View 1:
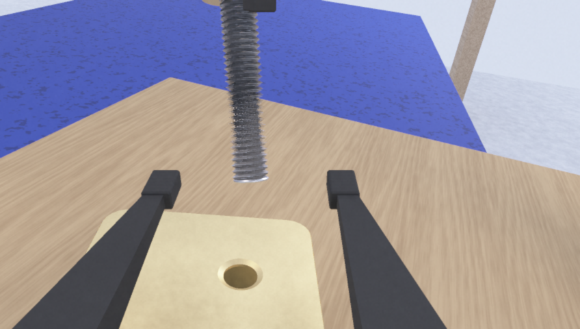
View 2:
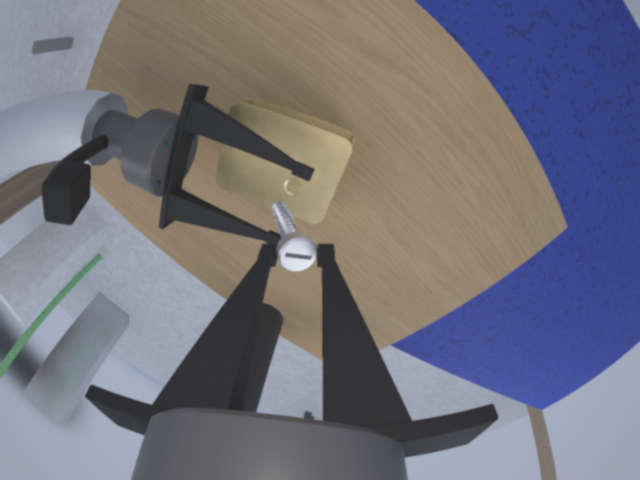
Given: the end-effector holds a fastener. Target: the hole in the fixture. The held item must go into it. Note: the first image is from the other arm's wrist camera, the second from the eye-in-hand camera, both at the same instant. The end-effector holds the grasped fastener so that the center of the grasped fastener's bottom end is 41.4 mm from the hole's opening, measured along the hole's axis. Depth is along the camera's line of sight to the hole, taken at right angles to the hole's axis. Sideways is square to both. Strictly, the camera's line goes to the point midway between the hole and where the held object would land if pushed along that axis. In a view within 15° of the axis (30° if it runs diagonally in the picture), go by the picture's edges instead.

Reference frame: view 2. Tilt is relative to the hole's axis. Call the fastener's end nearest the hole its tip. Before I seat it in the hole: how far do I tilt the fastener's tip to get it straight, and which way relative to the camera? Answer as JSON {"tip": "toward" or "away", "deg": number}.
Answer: {"tip": "toward", "deg": 15}
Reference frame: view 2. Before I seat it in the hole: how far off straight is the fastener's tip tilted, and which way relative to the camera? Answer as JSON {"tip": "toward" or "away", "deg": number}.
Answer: {"tip": "away", "deg": 15}
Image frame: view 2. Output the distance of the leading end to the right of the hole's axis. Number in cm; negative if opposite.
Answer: -0.08
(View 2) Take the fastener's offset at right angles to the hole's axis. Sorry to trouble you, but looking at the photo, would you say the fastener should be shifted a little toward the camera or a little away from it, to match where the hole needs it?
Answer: toward
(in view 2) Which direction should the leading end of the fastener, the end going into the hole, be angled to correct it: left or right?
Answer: right
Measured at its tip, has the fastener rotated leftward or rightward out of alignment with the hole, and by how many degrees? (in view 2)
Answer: Leftward, 21°
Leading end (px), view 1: (251, 180)
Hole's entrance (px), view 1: (240, 273)
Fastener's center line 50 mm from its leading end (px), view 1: (239, 23)
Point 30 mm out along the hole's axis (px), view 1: (246, 207)
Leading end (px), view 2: (279, 207)
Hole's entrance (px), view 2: (293, 187)
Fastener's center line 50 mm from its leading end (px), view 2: (292, 241)
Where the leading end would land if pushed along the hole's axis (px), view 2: (291, 187)
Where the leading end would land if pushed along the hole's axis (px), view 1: (242, 275)
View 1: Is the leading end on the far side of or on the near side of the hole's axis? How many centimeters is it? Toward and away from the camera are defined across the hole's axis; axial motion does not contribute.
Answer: Near side, 0.09 cm
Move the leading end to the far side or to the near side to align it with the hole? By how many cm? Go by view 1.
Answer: Far side, 0.09 cm
